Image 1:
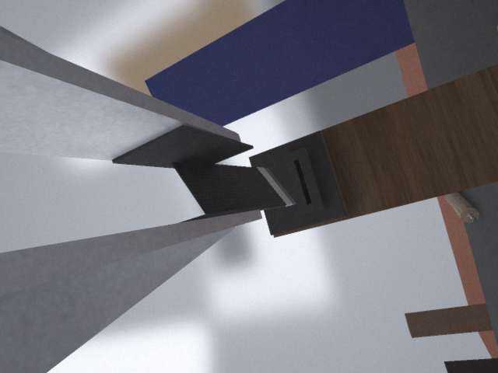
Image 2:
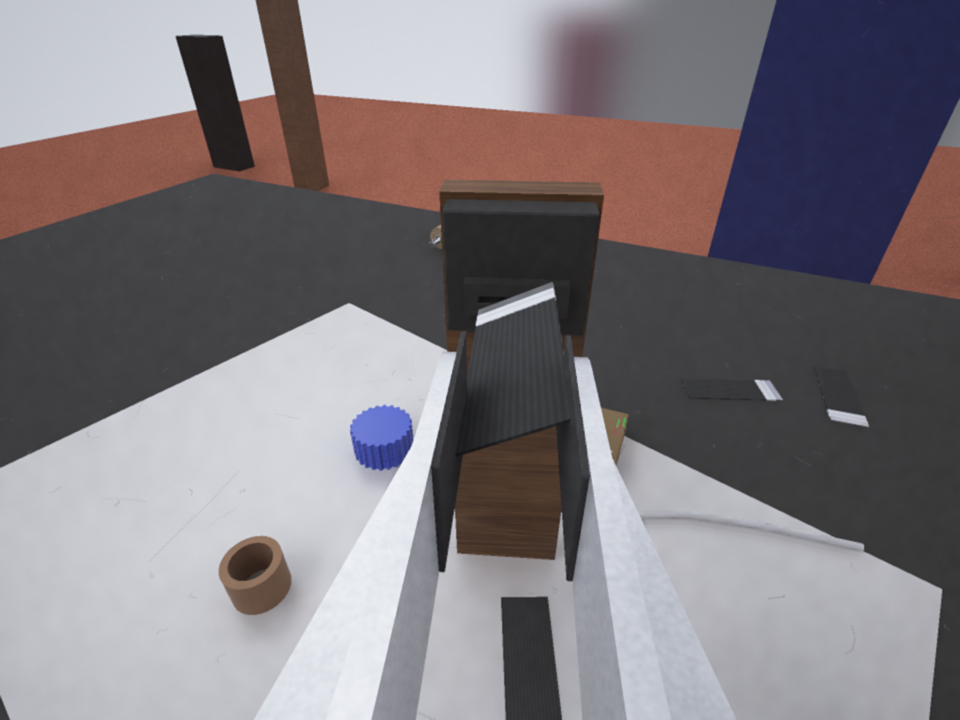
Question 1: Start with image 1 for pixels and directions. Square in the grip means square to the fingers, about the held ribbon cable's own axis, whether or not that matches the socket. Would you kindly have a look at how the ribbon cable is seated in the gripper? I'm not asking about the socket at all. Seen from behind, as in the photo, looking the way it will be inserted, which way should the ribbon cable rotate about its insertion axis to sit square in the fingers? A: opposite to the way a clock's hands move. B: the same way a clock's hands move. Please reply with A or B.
B
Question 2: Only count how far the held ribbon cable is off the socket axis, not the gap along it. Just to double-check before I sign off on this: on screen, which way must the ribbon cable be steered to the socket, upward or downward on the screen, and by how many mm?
Upward, 2.2 mm
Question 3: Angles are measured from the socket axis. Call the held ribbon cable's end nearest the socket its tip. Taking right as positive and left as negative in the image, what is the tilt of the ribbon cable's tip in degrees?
6.5°
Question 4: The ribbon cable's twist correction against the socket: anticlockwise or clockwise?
The twist correction is clockwise.
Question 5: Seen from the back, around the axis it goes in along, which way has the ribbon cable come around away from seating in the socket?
Counterclockwise
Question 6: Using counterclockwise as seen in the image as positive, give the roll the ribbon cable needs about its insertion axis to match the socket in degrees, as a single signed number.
-24.0
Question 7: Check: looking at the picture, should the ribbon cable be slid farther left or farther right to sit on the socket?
Farther right
